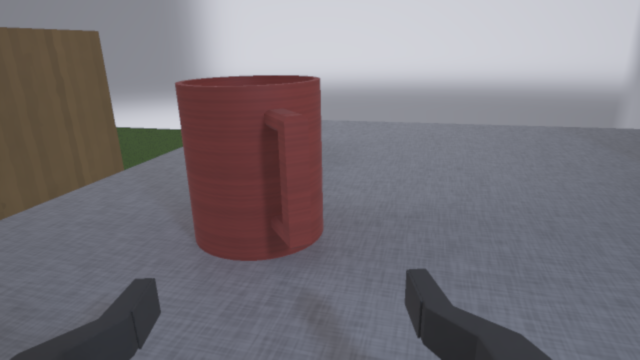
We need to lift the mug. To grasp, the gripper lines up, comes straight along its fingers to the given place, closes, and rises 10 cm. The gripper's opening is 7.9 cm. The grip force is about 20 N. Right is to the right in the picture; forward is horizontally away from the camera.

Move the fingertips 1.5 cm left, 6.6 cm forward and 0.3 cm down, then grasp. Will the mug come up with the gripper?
No.
